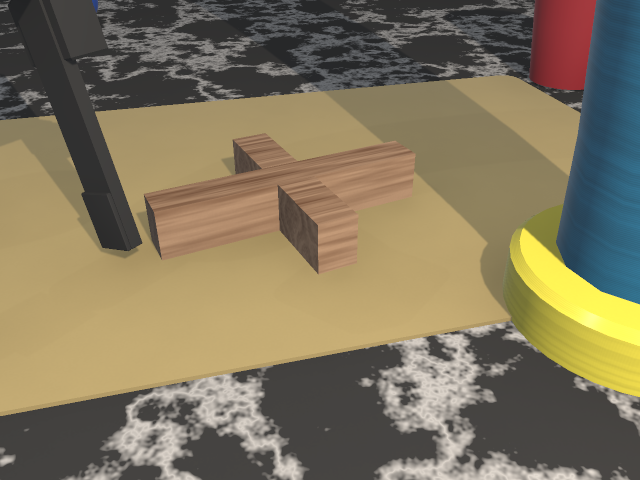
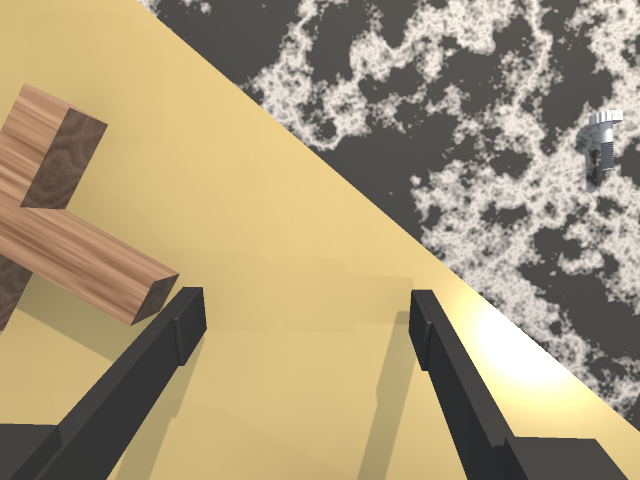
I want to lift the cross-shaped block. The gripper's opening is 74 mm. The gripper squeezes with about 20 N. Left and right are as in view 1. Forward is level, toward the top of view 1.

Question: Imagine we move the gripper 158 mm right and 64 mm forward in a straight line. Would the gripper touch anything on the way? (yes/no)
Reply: yes
